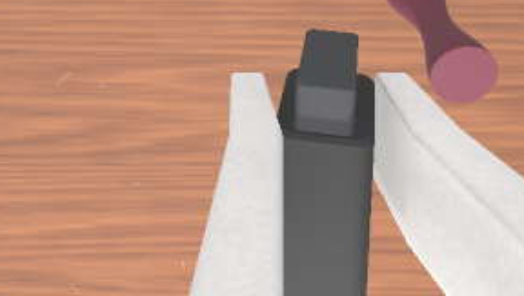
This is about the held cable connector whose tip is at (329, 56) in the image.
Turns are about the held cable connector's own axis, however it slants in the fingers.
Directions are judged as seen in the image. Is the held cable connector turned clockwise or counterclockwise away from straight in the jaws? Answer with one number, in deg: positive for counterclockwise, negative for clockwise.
-15
